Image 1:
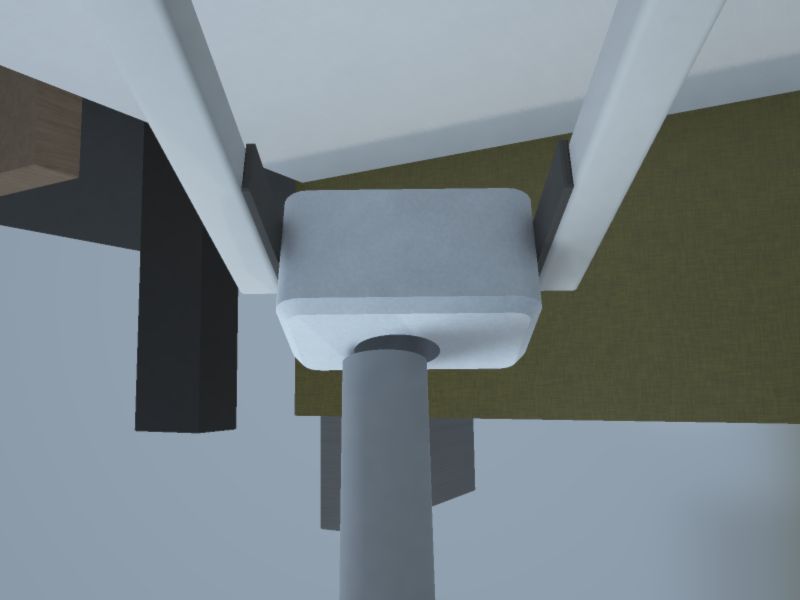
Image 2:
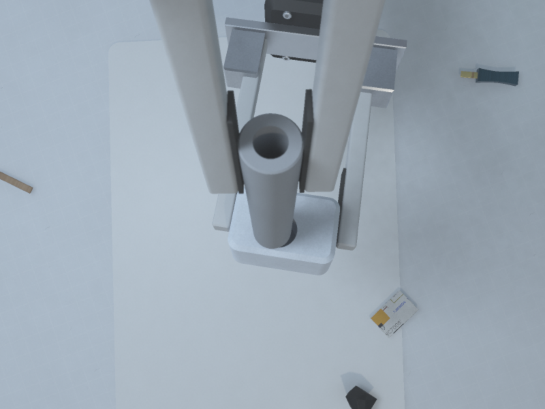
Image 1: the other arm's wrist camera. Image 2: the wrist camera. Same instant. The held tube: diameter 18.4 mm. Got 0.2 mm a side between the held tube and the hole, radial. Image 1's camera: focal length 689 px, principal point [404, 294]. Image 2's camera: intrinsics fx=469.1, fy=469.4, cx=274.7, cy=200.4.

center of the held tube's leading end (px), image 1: [384, 362]
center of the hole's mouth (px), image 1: [397, 351]
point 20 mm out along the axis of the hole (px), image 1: [397, 442]
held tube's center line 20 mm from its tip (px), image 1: [385, 455]
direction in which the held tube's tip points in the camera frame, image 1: [-0.02, -0.92, 0.39]
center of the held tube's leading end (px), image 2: [272, 230]
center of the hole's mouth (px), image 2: [278, 229]
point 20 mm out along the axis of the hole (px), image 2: [278, 215]
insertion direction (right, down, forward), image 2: [0.00, 0.37, 0.93]
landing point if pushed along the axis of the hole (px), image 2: [272, 231]
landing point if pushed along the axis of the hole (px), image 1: [384, 354]
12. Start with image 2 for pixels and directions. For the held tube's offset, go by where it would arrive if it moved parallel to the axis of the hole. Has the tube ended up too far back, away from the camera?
No
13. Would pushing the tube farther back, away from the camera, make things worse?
No
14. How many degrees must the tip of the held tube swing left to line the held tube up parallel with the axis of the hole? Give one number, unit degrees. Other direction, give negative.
0
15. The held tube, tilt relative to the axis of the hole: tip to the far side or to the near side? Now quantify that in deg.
4° to the far side
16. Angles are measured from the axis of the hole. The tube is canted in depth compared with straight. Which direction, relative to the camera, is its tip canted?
Away from the camera
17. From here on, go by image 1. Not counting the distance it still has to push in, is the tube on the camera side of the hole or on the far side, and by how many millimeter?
On the far side, 2 mm.
